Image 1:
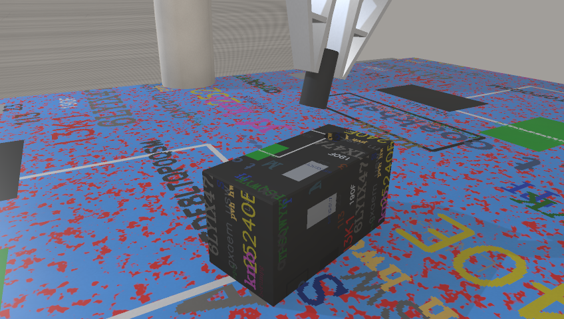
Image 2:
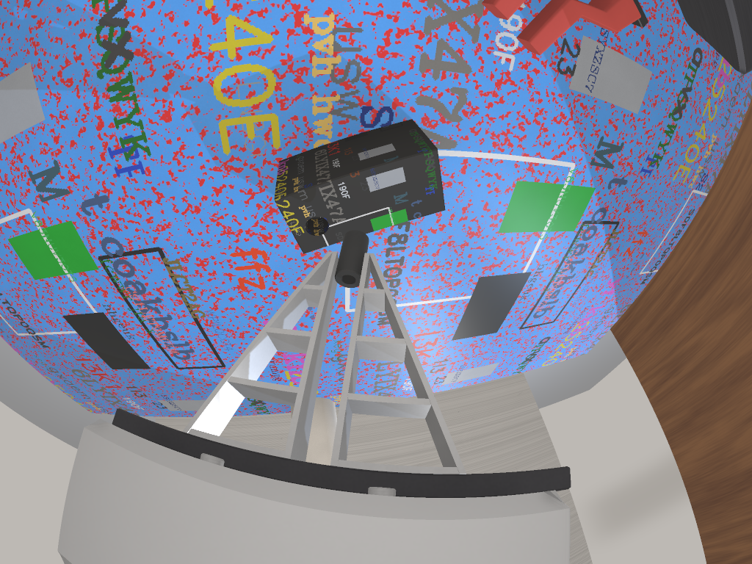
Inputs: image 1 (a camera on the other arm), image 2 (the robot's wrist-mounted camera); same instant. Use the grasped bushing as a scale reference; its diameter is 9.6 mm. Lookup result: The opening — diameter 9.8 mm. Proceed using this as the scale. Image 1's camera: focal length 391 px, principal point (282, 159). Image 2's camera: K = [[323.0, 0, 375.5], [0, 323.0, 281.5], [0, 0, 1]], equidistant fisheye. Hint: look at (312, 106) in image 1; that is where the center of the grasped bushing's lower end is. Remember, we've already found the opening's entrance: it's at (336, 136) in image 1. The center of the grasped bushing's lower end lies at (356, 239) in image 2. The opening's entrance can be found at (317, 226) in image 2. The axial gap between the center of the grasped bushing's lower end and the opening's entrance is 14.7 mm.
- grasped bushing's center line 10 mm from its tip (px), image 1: (318, 77)
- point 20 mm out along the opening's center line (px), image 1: (339, 84)
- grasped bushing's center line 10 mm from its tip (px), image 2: (352, 259)
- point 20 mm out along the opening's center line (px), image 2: (319, 259)
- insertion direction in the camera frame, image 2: [-0.19, -0.73, 0.66]
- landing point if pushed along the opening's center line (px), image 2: (351, 216)
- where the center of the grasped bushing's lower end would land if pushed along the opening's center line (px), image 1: (311, 145)
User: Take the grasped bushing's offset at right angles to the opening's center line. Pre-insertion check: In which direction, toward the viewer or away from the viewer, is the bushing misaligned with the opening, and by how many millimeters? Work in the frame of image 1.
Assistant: Toward the viewer, 11.3 mm
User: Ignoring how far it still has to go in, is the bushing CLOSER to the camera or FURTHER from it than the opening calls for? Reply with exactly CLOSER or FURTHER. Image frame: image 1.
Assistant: CLOSER
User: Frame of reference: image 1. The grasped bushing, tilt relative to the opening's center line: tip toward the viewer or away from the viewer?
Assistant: toward
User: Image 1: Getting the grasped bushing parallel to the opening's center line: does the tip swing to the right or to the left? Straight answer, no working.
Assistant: right
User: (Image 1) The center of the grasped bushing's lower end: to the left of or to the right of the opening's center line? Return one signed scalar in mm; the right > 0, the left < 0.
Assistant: -9.3
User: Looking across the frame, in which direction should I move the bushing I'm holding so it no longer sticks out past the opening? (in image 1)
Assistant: To the right.
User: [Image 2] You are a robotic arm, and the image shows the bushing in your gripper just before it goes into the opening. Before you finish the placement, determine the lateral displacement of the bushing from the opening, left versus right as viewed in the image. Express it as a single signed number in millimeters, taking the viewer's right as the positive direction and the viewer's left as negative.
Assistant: +14.5 mm
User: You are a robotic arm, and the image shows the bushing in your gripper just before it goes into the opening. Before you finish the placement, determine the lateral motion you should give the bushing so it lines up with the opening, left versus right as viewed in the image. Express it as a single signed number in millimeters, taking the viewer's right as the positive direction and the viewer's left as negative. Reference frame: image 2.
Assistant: -14.5 mm
